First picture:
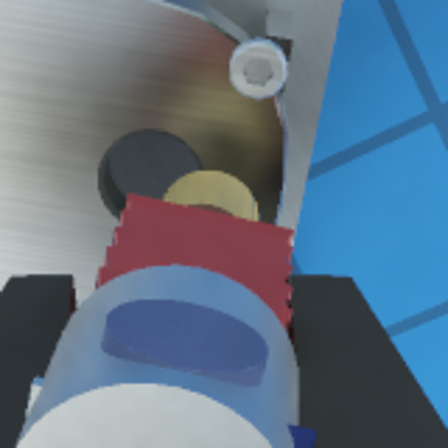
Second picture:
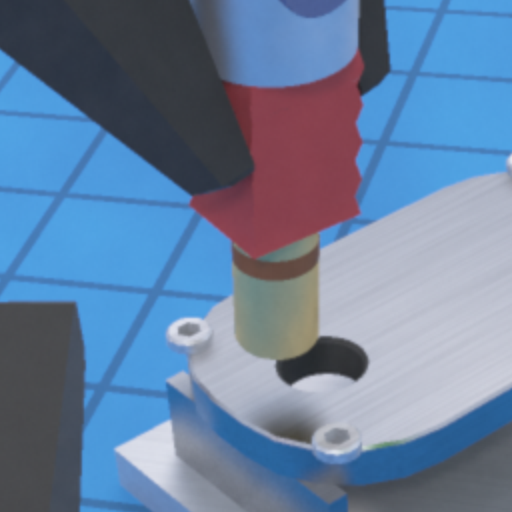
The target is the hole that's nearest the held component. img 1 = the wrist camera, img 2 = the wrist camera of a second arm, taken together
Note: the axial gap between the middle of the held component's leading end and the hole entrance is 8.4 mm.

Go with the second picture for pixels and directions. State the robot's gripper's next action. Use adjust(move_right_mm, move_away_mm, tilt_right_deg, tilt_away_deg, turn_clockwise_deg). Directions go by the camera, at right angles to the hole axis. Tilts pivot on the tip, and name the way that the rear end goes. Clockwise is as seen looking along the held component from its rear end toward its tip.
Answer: adjust(5.6, 4.3, -3, 2, 0)
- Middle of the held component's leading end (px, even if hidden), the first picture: (208, 217)
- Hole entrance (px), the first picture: (151, 181)
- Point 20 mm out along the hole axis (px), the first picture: (133, 250)
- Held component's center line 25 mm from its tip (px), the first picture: (191, 301)
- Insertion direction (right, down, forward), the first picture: [0.08, -0.47, 0.88]
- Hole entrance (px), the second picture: (322, 363)
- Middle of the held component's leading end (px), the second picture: (276, 334)
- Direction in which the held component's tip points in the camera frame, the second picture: [0.01, 0.76, 0.65]
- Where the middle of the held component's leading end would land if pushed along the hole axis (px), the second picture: (281, 386)
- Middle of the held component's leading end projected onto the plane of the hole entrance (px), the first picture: (212, 189)

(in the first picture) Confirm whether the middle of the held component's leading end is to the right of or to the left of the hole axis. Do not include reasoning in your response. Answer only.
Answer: Right
